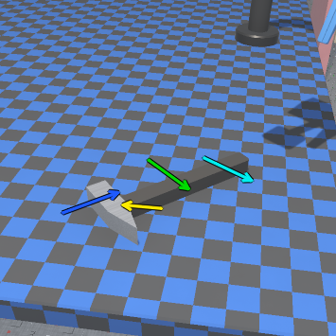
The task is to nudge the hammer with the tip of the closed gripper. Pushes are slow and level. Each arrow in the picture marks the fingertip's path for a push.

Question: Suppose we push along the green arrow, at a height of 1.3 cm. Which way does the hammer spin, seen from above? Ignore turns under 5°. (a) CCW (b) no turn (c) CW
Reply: c
